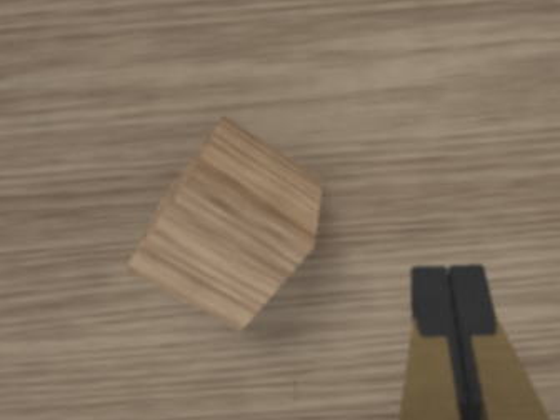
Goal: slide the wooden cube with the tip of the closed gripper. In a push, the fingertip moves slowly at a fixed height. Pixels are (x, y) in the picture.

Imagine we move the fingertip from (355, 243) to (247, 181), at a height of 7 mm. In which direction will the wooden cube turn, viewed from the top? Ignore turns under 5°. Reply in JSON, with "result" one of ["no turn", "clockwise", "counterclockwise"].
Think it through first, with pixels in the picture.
In the picture, it goes mostly left.
The center of mass is at (231, 220). Projected to the push's height, it's at (238, 201).
The push's line passes above the center of mass.
Pushing left, above the center of mass, turns it counterclockwise.
Answer: {"result": "counterclockwise"}
